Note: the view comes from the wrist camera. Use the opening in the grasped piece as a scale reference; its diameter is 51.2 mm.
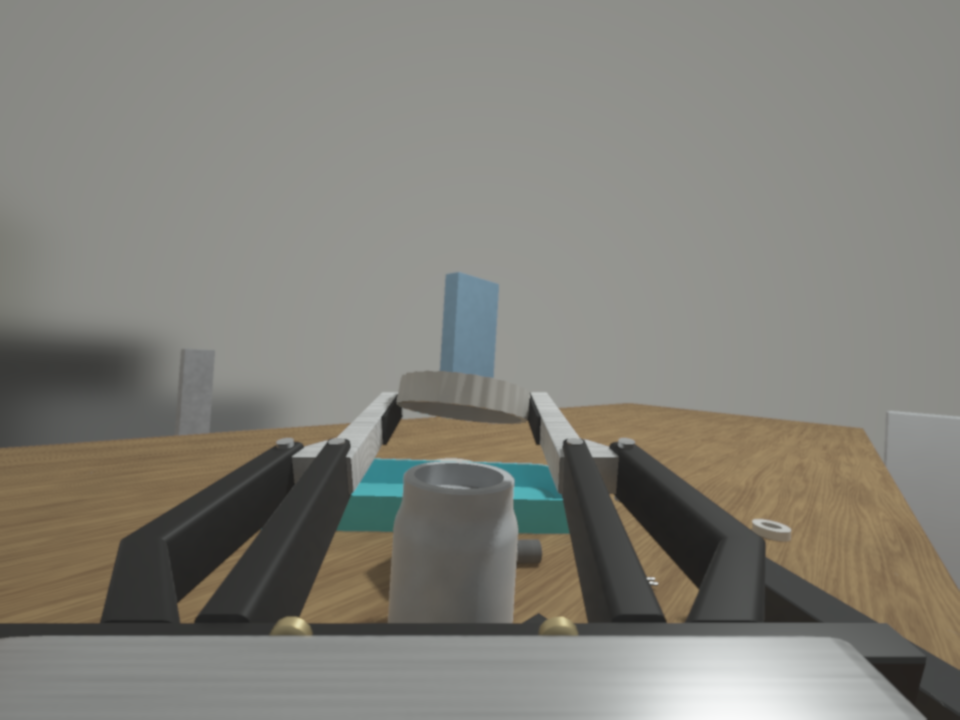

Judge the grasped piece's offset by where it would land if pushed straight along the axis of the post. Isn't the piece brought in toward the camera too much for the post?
Yes
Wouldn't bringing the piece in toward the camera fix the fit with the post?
No
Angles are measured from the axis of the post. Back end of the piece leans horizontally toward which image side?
Right
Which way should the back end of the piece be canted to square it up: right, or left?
It should be canted left.
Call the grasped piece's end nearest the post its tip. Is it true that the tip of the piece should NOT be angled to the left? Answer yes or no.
yes
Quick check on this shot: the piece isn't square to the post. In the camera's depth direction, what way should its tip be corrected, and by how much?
Away from the camera, 14°
